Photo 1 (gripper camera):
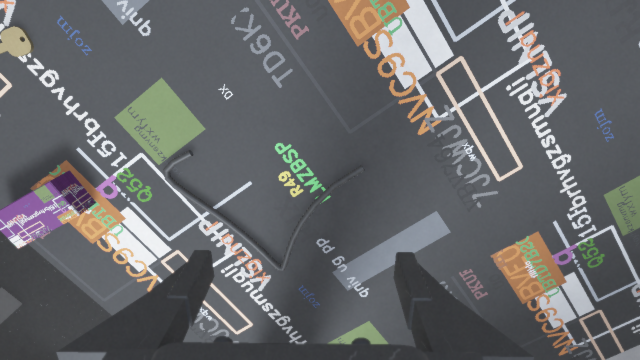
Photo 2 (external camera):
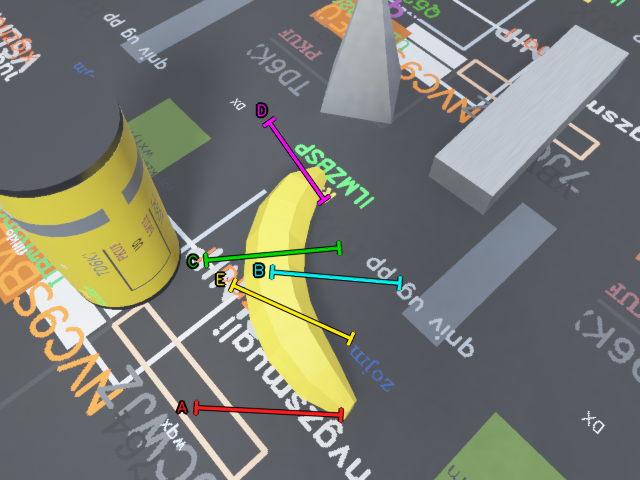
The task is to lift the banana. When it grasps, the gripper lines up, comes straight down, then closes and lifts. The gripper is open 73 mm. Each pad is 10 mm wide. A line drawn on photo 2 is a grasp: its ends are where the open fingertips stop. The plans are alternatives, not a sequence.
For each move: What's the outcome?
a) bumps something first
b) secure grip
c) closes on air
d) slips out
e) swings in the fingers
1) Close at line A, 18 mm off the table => c
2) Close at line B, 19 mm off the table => a
